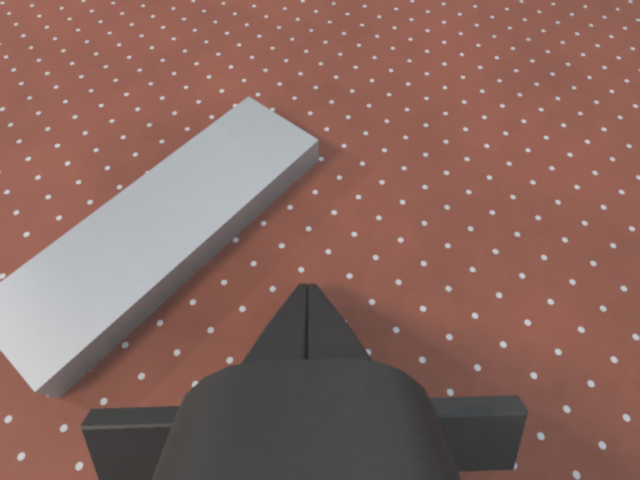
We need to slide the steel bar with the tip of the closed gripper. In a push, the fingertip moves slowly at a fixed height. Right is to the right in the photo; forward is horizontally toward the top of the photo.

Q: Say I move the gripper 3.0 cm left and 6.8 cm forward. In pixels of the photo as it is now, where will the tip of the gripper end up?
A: (245, 159)

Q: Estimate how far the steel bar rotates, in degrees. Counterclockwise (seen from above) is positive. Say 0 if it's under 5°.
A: 19
